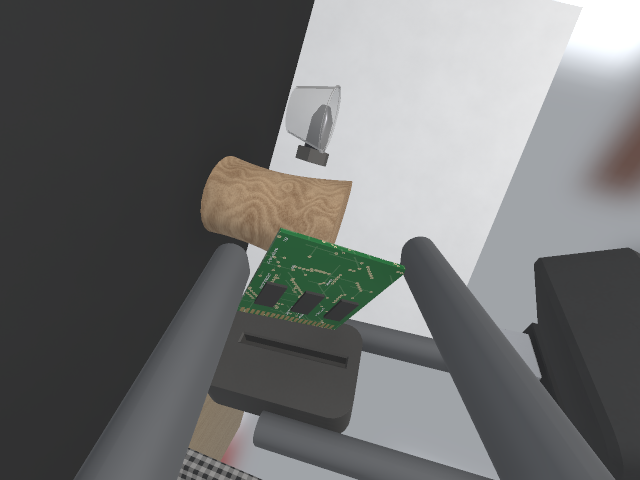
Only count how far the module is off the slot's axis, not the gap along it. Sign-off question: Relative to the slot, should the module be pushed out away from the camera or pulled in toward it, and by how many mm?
In toward the camera, 7.3 mm

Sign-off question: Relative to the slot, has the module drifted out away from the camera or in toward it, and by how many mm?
Out away from the camera, 7.3 mm

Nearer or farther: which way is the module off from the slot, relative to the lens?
Farther

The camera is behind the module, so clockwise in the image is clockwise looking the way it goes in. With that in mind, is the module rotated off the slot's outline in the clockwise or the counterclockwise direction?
It's rotated off in the counterclockwise direction.

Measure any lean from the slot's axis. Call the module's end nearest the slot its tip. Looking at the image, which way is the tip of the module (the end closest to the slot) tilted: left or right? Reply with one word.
left

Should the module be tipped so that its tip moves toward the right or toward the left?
Its tip should move toward the right.

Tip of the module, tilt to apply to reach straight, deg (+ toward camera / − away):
12°

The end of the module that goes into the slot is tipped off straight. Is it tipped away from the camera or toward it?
away

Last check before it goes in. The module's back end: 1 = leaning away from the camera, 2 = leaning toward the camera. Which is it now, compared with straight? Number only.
2
